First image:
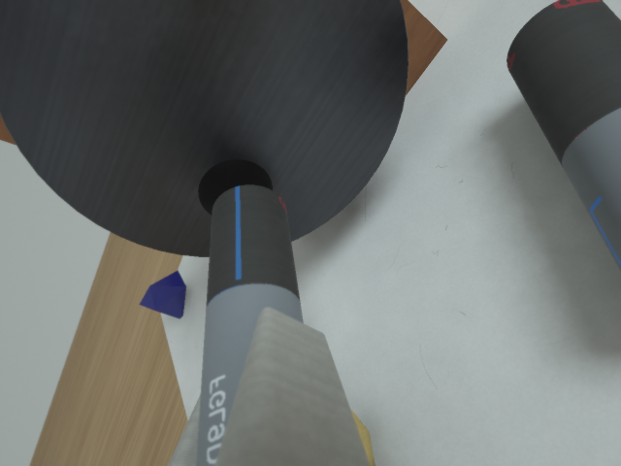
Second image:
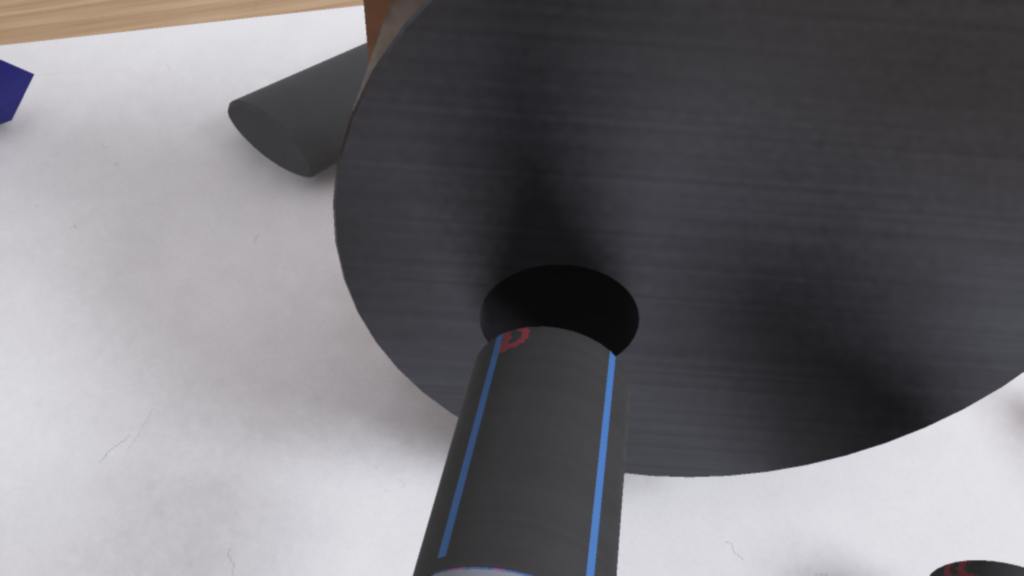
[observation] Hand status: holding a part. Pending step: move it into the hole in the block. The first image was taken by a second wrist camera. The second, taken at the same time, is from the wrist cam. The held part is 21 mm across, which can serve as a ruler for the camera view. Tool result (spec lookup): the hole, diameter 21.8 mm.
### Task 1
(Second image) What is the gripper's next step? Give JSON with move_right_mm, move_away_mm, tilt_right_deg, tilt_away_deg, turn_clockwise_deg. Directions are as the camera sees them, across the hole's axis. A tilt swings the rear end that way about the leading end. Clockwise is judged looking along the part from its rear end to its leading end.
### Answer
{"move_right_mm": 1.0, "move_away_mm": -3.5, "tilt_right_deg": 7, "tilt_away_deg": 5, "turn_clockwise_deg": 0}
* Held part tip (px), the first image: (250, 213)
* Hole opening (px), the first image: (236, 192)
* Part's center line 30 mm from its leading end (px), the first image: (253, 300)
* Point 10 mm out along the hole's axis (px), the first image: (241, 212)
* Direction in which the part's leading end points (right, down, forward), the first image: [-0.14, -0.72, 0.68]
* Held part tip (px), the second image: (550, 382)
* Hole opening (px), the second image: (558, 322)
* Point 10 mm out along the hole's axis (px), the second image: (558, 380)
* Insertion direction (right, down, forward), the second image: [0.05, -0.71, 0.71]
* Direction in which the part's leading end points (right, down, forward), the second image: [0.17, -0.64, 0.75]
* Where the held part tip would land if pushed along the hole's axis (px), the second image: (551, 338)
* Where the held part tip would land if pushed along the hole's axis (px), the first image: (246, 198)
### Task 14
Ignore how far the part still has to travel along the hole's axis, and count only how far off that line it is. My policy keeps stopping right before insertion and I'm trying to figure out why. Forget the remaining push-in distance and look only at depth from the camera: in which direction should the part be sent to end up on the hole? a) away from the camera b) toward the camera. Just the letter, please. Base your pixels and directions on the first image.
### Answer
b
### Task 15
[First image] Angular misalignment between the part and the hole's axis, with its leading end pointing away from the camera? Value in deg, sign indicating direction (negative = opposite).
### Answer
-3
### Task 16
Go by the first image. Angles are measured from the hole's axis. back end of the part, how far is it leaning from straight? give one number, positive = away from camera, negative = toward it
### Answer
+3°
